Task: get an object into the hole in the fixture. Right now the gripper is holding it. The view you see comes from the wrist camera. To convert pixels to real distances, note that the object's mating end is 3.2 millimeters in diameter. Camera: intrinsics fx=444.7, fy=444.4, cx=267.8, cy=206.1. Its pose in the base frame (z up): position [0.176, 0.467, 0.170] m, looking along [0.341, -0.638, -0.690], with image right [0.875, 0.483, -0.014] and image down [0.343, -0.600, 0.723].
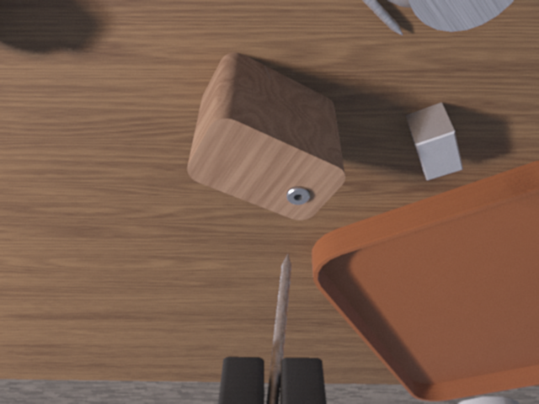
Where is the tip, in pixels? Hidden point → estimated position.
[287, 254]
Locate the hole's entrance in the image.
[298, 197]
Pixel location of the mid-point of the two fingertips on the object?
[272, 377]
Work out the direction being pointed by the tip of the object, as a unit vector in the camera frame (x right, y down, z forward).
[0.11, -0.64, 0.76]
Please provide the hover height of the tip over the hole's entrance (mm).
28.7 mm
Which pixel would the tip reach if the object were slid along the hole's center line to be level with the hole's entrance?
[286, 195]
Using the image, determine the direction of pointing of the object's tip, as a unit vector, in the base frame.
[0.13, -0.05, -0.99]
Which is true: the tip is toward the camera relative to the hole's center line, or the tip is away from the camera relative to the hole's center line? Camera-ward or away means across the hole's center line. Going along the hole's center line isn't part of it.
Toward
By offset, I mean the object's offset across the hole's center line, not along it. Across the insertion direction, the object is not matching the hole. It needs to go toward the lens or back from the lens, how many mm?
Back from the lens, 1.3 mm.
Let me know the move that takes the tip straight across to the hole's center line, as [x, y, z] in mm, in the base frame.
[4.4, 1.3, 0.0]
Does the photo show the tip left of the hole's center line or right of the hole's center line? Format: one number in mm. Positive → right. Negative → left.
-4.5
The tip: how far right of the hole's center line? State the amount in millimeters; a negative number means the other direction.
-4.5
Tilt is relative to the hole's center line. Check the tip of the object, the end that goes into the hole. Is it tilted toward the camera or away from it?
Away from it
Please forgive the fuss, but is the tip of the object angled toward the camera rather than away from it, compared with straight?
No
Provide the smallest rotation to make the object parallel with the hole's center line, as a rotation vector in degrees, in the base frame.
[3, 8, 0]
